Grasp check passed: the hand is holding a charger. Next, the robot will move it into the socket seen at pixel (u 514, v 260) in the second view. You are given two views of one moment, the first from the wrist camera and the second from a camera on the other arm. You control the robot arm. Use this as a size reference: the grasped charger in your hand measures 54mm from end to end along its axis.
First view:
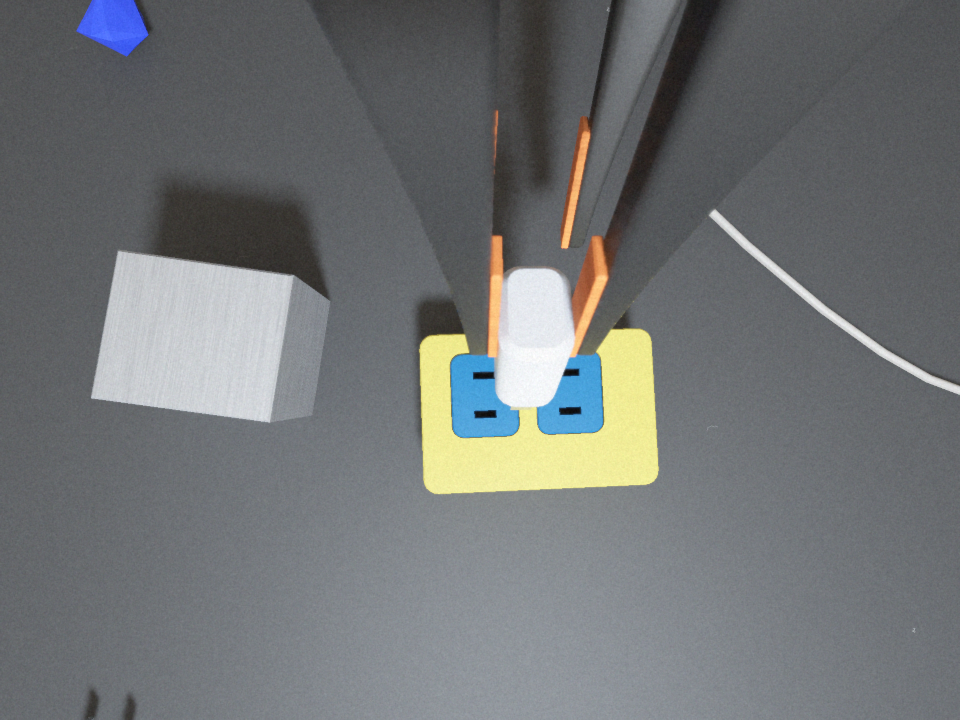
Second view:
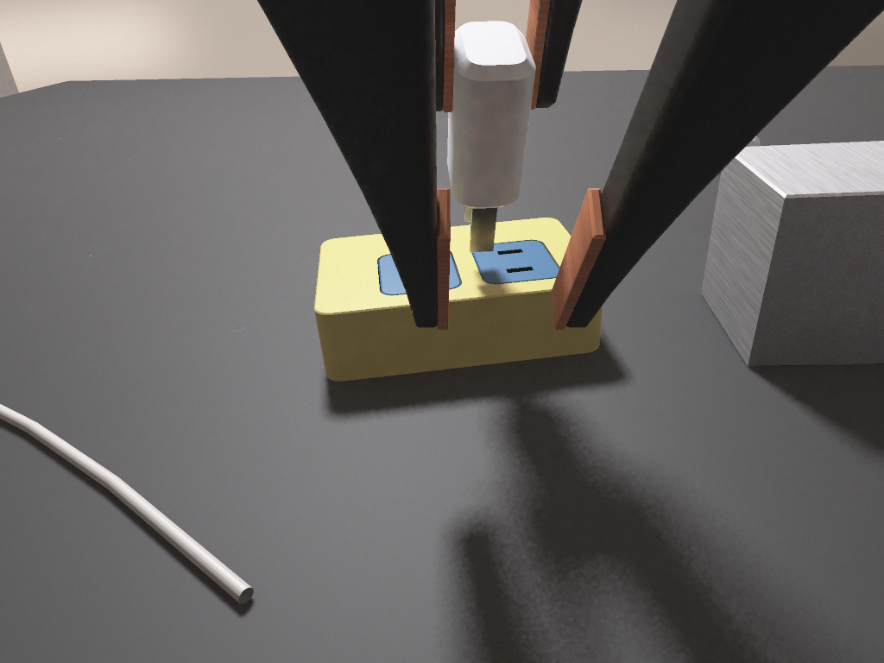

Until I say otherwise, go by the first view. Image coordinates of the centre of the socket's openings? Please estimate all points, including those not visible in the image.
(484, 394)
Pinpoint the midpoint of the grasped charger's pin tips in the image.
(520, 388)
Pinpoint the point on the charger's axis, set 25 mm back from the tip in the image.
(526, 357)
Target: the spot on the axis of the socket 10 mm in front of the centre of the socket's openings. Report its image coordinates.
(486, 394)
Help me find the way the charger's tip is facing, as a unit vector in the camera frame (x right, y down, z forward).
[0.00, 0.38, 0.92]
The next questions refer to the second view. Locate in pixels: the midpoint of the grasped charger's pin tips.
(478, 235)
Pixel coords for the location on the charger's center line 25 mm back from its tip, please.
(483, 157)
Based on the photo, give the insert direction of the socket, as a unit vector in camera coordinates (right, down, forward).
[0.06, 0.86, 0.51]
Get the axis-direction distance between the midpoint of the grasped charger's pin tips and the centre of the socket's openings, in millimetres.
9.5
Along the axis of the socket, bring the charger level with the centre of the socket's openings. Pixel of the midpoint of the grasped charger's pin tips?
(479, 266)
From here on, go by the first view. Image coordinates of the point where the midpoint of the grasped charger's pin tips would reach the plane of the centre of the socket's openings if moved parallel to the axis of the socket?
(516, 388)
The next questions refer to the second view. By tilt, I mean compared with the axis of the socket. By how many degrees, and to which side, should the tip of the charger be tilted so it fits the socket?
5° to the right
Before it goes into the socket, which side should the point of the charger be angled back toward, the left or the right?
It should be angled back toward the right.
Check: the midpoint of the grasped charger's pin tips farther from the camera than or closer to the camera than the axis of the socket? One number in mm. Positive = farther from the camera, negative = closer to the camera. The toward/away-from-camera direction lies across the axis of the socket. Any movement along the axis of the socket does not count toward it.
-3.6
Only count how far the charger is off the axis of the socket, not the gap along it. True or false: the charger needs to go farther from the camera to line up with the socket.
True
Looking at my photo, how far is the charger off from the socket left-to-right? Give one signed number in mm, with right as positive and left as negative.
-10.1 mm
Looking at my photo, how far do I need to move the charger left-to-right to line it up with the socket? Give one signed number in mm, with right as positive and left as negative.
+10.1 mm
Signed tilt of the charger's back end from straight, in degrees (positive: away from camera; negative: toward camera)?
-19°
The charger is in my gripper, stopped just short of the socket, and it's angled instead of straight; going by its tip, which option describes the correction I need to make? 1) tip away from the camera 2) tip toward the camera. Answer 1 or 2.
2
